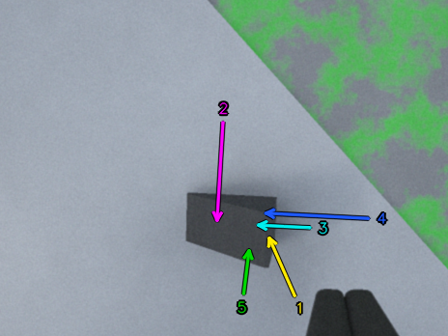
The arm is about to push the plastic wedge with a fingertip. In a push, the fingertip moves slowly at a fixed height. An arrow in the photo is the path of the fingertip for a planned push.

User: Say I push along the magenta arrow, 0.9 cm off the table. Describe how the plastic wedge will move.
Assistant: It slides, and turns counterclockwise by about 30° (seen from above).

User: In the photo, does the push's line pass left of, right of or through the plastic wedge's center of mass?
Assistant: Left of it

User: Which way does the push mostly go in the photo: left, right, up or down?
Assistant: down
